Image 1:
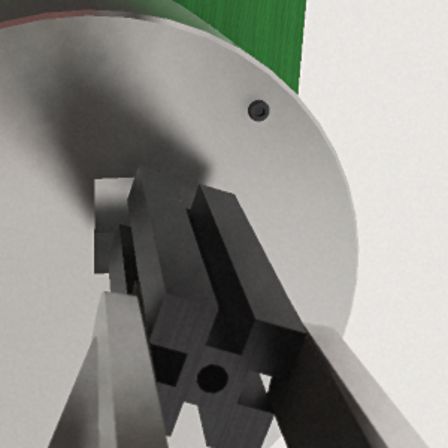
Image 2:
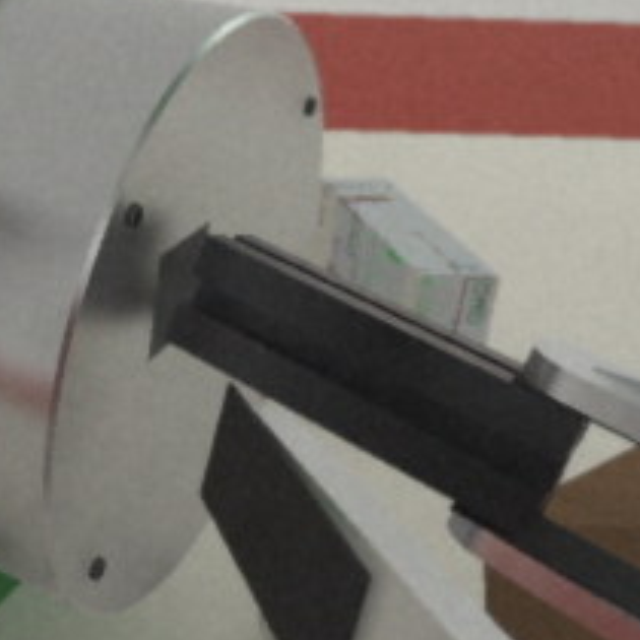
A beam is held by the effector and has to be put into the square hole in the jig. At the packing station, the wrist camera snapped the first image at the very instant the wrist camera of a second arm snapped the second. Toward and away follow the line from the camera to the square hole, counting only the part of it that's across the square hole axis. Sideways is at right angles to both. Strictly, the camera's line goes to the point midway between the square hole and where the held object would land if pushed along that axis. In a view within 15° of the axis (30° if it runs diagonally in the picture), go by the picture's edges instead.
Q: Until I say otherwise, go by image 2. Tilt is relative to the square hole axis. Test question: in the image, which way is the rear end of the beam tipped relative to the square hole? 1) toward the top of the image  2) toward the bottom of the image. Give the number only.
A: 2
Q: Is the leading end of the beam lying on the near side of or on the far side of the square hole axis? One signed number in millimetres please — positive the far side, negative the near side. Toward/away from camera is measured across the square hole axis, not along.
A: -3.7
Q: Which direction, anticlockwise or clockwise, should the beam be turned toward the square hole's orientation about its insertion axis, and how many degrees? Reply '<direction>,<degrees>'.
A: anticlockwise,17
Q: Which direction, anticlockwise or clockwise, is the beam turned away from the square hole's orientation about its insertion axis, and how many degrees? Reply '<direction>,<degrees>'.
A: clockwise,17
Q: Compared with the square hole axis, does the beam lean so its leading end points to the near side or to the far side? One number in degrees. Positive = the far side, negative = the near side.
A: 0
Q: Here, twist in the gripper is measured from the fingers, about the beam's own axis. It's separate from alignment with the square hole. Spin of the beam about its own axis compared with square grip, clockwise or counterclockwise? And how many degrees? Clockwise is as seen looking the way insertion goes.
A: clockwise, 7 degrees
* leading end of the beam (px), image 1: (170, 225)
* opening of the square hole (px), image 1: (145, 224)
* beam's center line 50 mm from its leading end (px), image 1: (202, 341)
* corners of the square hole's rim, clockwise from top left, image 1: (95, 179), (197, 174), (192, 267), (93, 274)
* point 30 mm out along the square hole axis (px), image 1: (181, 294)
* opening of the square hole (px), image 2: (179, 290)
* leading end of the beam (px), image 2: (208, 285)
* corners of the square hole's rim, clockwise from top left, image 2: (159, 256), (210, 220), (197, 320), (147, 362)
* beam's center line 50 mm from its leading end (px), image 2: (489, 429)
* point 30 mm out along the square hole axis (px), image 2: (341, 341)
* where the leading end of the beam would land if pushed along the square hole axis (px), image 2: (176, 275)
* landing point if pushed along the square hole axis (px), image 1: (163, 213)
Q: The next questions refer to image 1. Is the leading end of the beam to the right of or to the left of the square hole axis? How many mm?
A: right, 4.4 mm
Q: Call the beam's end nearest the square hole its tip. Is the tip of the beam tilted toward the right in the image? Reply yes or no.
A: yes
